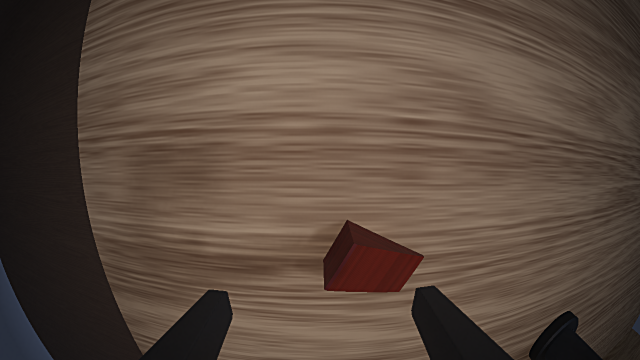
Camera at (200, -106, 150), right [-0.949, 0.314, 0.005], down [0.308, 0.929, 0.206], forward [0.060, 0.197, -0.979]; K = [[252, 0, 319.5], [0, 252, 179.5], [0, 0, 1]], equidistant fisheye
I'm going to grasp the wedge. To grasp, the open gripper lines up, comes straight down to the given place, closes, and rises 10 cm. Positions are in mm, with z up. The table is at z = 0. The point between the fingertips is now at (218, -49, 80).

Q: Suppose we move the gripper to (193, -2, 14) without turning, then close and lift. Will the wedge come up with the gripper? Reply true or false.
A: false

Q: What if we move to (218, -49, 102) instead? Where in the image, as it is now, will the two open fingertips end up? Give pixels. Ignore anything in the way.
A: (210, 346) and (434, 342)

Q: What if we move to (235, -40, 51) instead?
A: (226, 286) and (362, 288)
